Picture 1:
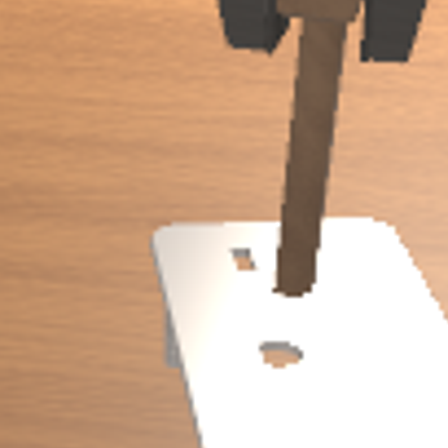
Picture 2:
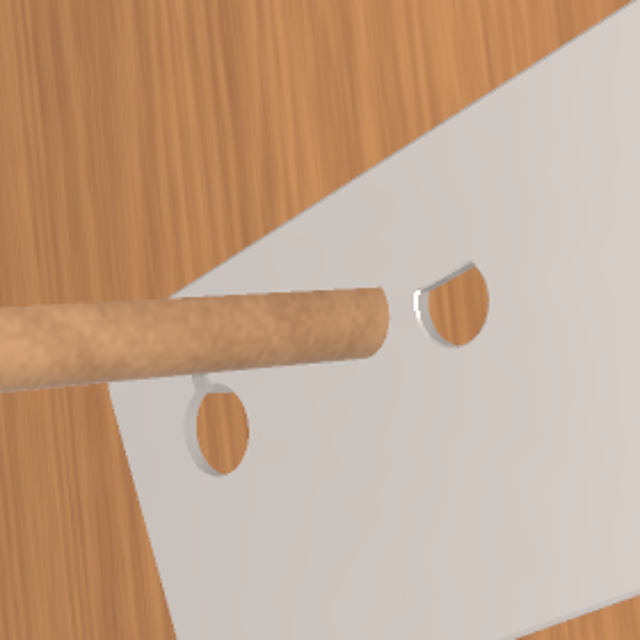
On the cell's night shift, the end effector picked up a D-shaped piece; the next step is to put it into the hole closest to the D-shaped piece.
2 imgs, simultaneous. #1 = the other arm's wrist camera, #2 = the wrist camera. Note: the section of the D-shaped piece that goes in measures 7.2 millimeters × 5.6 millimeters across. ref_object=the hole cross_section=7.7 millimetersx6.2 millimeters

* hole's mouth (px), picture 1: [277, 353]
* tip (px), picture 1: [290, 282]
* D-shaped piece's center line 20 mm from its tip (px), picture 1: [304, 161]
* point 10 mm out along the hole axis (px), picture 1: [282, 293]
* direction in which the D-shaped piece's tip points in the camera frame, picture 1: [-0.03, 0.75, 0.66]
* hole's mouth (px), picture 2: [451, 301]
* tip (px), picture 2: [359, 314]
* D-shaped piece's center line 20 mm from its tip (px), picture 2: [149, 328]
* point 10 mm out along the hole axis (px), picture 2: [375, 300]
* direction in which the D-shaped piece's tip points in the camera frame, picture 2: [0.73, -0.07, 0.68]
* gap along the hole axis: 12.0 mm
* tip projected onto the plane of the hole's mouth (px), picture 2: [451, 314]
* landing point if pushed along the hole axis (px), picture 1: [284, 354]

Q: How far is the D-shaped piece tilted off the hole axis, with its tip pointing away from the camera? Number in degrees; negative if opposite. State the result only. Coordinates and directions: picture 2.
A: -8

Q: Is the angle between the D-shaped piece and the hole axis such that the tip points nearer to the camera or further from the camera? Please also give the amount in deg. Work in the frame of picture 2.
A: 8° nearer

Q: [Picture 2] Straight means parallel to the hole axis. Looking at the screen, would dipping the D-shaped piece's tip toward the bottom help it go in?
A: Yes

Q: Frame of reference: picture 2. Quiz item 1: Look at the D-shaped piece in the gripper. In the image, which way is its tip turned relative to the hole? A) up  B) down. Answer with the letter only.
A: A

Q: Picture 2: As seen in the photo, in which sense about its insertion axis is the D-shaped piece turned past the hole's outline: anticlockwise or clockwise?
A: clockwise

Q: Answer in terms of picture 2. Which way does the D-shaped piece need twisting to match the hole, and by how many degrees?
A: Counterclockwise, 20°
